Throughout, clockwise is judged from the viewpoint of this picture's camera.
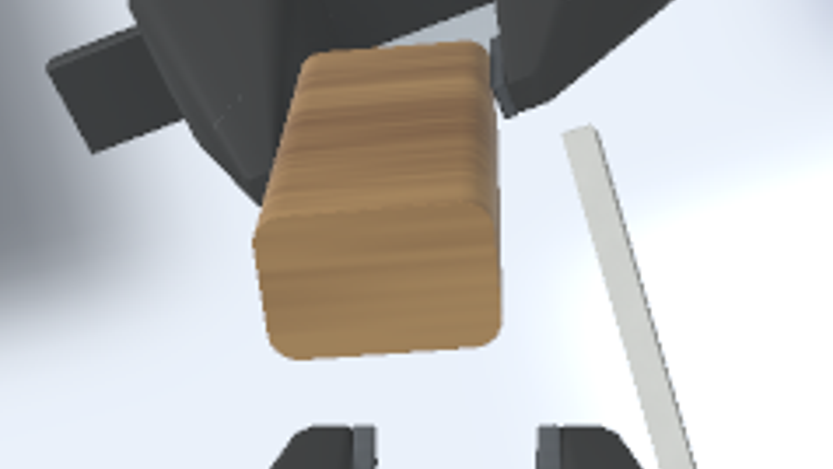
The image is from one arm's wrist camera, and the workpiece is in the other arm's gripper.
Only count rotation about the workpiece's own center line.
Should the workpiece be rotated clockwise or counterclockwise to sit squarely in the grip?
Counterclockwise
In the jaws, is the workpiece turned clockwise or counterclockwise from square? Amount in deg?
Clockwise, 17 degrees
